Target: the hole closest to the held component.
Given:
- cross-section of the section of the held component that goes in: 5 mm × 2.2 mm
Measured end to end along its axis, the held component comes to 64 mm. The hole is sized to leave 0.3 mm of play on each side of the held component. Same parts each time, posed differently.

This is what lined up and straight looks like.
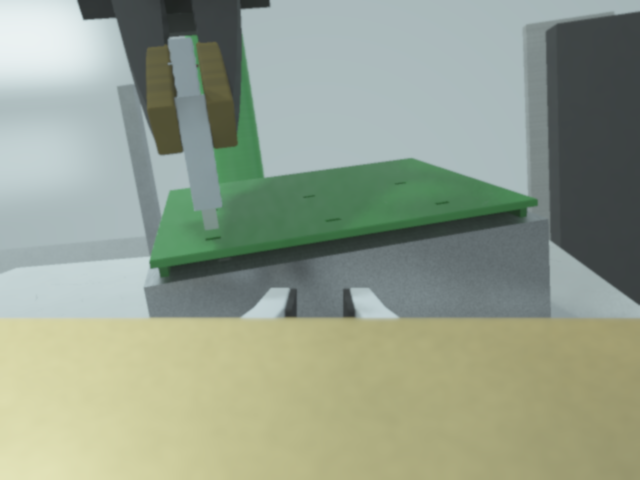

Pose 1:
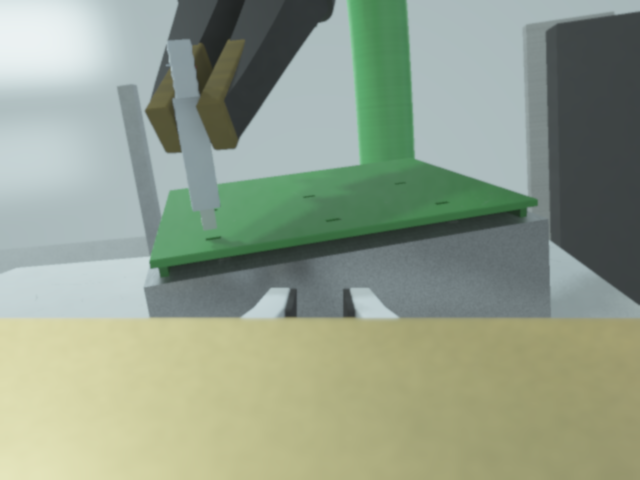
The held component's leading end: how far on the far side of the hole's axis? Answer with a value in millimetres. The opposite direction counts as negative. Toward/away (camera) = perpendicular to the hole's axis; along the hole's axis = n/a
1.3
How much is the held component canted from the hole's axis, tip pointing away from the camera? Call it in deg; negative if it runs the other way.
0
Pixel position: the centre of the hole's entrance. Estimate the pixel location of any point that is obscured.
(213, 238)

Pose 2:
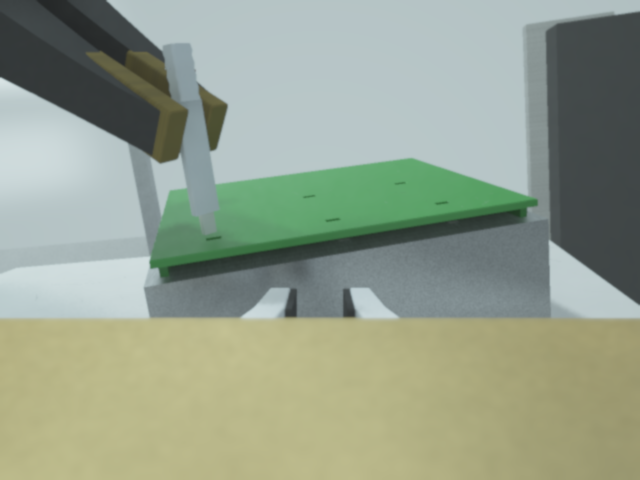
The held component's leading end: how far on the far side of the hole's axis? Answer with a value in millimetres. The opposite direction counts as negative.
-0.3
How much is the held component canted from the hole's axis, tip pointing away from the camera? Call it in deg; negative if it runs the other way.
0
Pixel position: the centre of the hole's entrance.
(213, 238)

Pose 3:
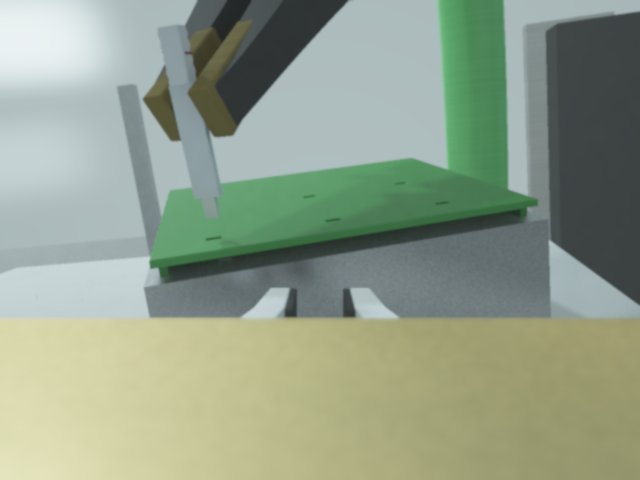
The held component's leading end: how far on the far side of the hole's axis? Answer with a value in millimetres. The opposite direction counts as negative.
0.3
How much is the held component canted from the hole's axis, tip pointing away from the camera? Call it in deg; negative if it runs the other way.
0
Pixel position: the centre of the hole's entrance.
(213, 238)

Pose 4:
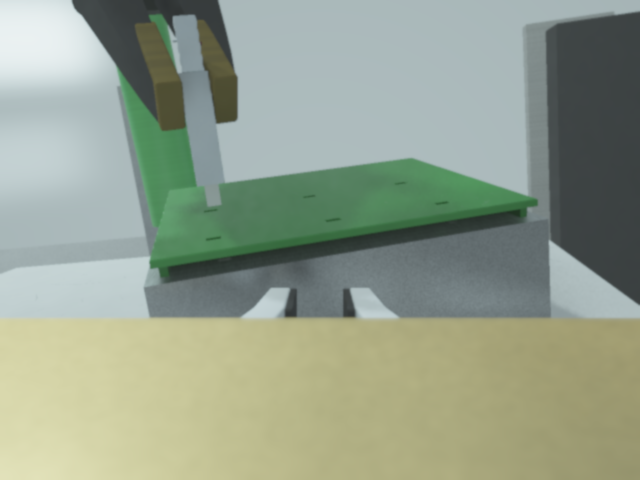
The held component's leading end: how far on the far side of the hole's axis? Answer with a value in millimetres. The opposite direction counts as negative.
3.0
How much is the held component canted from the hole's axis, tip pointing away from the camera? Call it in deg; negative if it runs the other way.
-6
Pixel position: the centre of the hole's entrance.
(213, 238)

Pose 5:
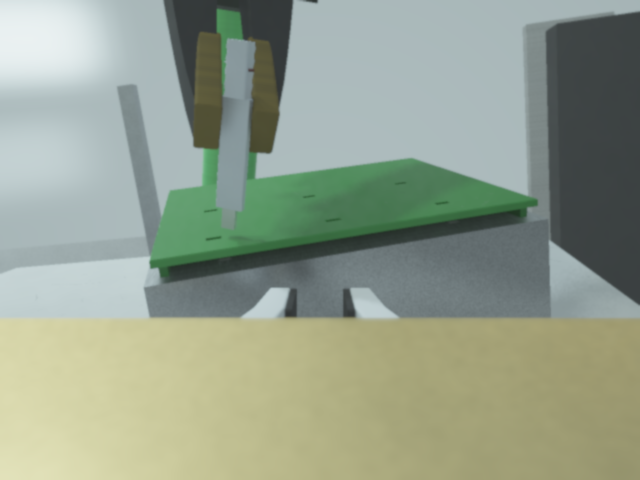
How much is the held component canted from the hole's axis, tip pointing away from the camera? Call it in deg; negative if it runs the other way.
6
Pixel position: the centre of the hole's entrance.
(213, 238)
